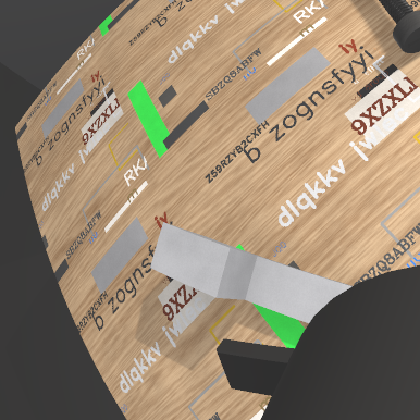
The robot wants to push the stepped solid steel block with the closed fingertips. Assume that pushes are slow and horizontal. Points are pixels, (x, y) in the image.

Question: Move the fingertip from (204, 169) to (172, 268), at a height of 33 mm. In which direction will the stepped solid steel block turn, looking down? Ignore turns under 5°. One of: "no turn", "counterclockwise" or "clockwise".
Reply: counterclockwise
